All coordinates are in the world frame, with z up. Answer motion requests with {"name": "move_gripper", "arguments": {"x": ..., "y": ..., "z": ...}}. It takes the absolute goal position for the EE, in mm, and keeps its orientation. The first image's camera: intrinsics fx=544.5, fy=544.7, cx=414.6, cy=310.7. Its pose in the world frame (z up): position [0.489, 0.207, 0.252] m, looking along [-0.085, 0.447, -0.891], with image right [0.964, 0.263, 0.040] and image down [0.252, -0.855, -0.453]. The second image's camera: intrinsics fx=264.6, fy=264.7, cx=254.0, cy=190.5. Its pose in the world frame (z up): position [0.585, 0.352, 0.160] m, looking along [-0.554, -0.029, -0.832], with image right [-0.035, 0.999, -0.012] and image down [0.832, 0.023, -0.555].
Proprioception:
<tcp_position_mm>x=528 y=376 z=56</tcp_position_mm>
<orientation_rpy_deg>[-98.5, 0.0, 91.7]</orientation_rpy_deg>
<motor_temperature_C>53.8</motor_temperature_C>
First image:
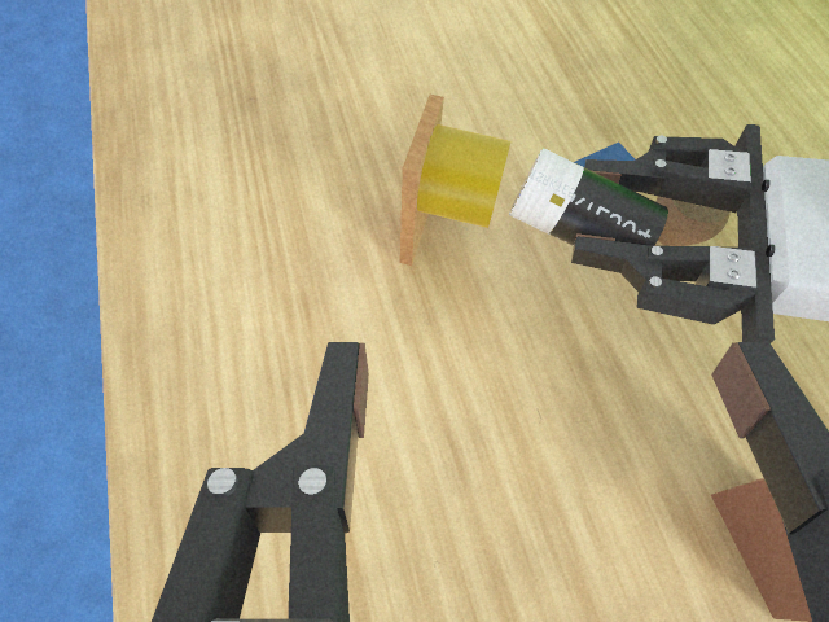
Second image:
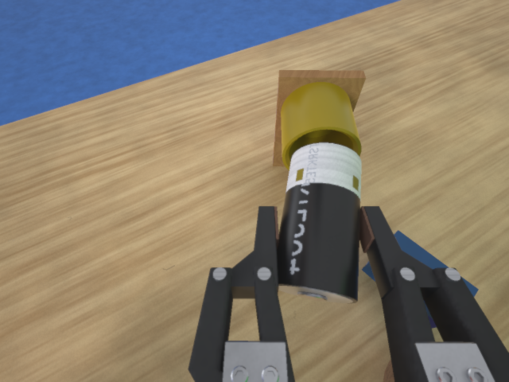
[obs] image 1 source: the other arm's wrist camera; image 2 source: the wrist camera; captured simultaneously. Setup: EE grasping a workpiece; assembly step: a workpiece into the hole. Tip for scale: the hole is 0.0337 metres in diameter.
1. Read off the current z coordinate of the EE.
56 mm
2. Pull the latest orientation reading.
[-98.5, 0.0, 91.7]
